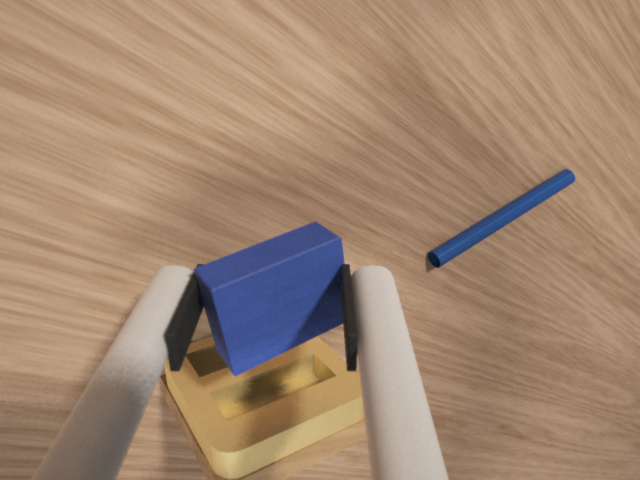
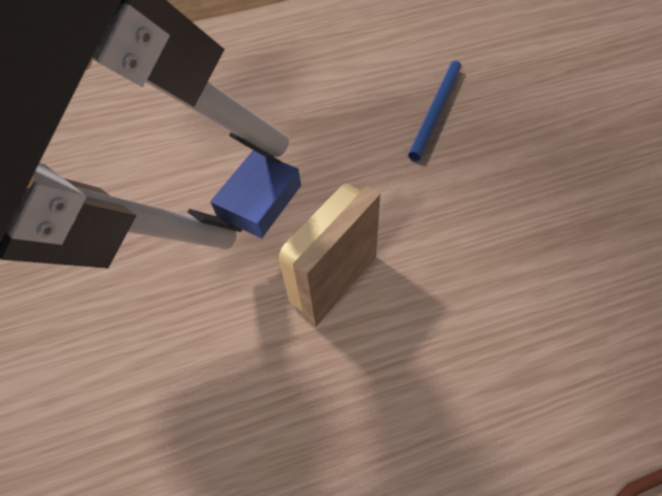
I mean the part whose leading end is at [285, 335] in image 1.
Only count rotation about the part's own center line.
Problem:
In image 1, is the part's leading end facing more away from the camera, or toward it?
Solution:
away
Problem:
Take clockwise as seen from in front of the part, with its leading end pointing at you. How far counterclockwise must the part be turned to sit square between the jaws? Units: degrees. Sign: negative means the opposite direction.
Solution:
31
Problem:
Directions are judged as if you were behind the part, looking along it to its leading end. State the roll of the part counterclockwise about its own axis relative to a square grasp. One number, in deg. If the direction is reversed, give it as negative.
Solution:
31
